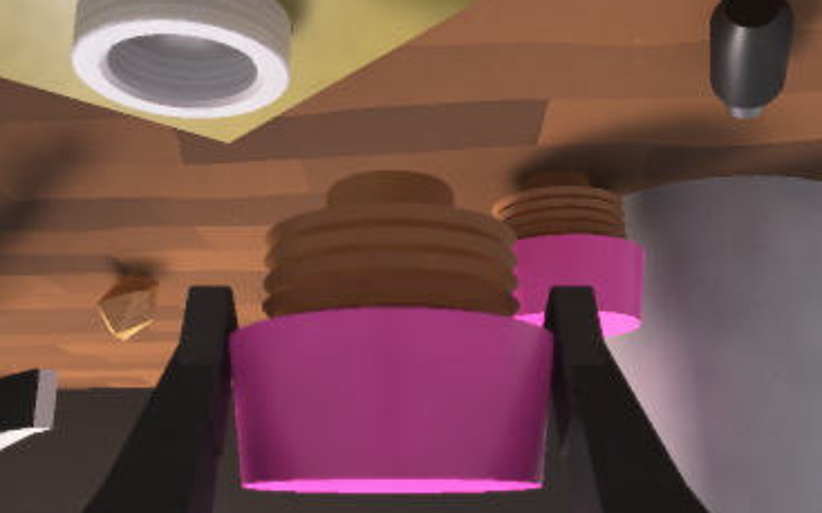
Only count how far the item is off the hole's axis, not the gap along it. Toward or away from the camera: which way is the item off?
Away from the camera
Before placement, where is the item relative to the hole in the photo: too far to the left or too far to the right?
It's too far to the right.
